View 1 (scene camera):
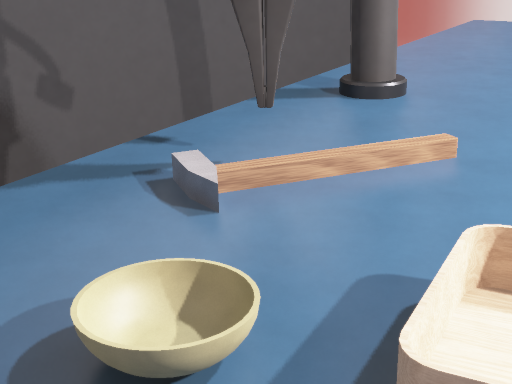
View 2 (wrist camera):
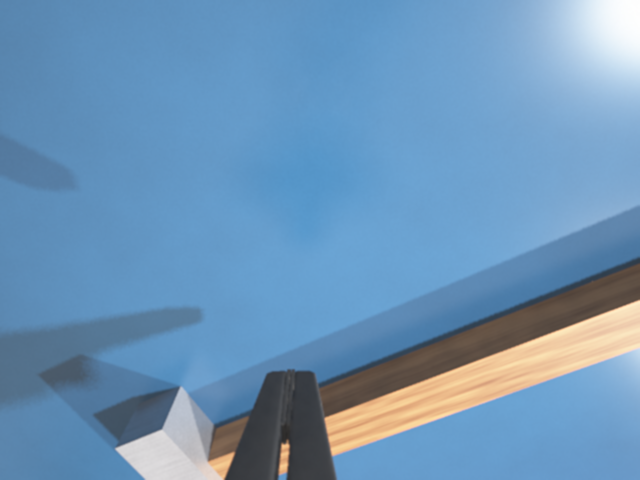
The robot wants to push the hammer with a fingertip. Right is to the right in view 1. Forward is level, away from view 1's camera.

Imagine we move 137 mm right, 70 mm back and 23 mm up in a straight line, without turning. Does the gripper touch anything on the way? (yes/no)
no
